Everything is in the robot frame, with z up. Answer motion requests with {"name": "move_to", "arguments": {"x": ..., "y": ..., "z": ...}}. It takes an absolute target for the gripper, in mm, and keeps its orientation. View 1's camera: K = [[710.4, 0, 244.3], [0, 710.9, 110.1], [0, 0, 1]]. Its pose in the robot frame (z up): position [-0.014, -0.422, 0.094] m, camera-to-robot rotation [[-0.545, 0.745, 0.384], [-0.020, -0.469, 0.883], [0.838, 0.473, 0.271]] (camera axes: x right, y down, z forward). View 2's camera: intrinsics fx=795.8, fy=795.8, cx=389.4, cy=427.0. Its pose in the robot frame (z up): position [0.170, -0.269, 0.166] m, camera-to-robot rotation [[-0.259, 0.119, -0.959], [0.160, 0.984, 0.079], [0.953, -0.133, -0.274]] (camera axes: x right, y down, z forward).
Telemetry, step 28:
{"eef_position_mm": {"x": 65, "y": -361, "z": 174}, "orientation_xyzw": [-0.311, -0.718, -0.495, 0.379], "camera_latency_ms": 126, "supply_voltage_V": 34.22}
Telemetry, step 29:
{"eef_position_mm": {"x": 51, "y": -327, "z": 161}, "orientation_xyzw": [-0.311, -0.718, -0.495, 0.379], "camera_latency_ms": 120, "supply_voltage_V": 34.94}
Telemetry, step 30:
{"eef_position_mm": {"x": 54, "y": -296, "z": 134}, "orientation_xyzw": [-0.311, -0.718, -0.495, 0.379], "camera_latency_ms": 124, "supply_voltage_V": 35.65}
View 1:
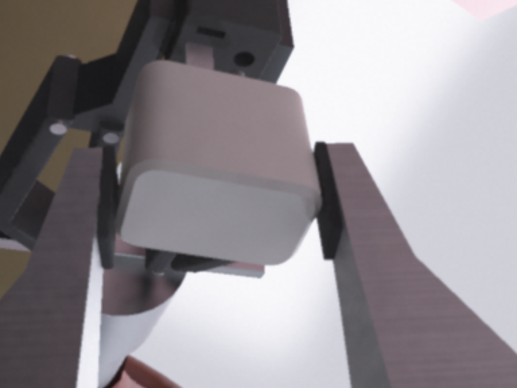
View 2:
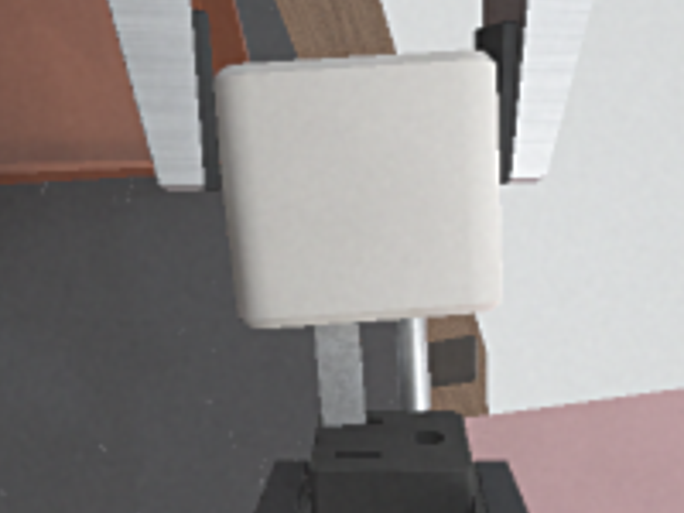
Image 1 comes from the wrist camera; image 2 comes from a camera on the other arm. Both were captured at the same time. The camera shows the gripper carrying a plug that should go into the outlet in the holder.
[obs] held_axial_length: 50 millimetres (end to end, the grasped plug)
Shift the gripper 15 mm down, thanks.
{"name": "move_to", "arguments": {"x": 54, "y": -296, "z": 119}}
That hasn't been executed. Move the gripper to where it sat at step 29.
{"name": "move_to", "arguments": {"x": 51, "y": -327, "z": 161}}
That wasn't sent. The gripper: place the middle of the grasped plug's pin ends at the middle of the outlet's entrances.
{"name": "move_to", "arguments": {"x": 51, "y": -292, "z": 135}}
